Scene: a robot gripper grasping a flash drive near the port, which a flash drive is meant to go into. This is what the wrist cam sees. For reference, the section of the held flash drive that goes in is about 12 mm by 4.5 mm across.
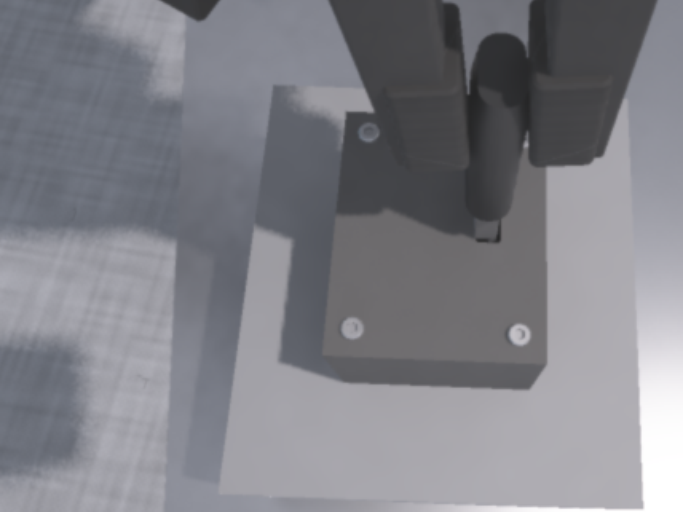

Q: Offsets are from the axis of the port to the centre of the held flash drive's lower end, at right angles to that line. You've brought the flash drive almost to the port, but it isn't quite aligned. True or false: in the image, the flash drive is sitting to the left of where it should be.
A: True
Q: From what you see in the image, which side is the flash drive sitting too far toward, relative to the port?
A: The left
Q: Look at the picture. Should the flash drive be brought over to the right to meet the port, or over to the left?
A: right
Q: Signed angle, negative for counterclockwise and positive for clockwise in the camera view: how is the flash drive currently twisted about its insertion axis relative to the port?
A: -3°
